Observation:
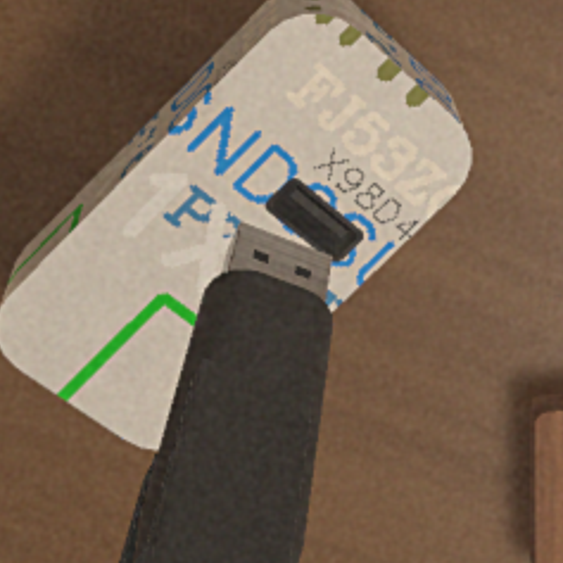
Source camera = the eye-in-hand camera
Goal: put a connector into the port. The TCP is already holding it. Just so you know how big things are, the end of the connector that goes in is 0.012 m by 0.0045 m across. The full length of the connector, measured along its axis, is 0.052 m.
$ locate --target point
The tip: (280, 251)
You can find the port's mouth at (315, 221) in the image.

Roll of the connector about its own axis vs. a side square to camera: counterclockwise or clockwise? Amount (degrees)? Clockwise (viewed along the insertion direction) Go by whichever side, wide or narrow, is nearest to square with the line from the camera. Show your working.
Across its tip, its midline runs from (234, 234) to (325, 269)
Square to the camera, that would run from (231, 242) to (329, 260)
So it's rolled about 12° clockwise
So: Clockwise, 12°

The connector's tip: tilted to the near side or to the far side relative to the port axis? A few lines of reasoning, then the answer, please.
Tip at (280, 251)
20 mm back along its center line: (259, 354)
If it were straight, that would be at (284, 335)
The difference has a component of 18.2 px to the far side
At about 7.97 px/mm, that's 18.2 / 7.97 = 2.3 mm
Its rear end leans asin(2.3 / 20) = 7° that way, so its tip points to the near side
So: Near side

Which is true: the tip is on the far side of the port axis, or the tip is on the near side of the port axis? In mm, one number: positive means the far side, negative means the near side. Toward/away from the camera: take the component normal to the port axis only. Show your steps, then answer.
Tip at (280, 251), port at (315, 221)
Gap along the axis ≈ 18.4 mm
Pushed straight in, it lands at (277, 190)
Its miss has a component of 33.9 px to the near side
Scale that way ≈ 6.66 px/mm
Offset = 33.9 / 6.66 = 5.1 mm
So: -5.1

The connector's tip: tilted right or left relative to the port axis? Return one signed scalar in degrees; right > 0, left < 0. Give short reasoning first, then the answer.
Tip at (280, 251)
20 mm back along its center line: (259, 354)
If it were straight, that would be at (284, 335)
The difference has a component of 26.9 px left
At about 9.38 px/mm, that's 26.9 / 9.38 = 2.9 mm
Its rear end leans asin(2.9 / 20) = 8° that way, so its tip points right
So: +8

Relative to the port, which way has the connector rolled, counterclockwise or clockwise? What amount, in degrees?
Counterclockwise, 20°

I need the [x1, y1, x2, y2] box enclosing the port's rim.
[269, 181, 359, 259]

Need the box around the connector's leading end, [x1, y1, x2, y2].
[227, 220, 333, 282]

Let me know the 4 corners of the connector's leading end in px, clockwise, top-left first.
(240, 220), (333, 255), (318, 282), (227, 248)

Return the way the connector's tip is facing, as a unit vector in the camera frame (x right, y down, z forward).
[-0.05, -0.49, 0.87]
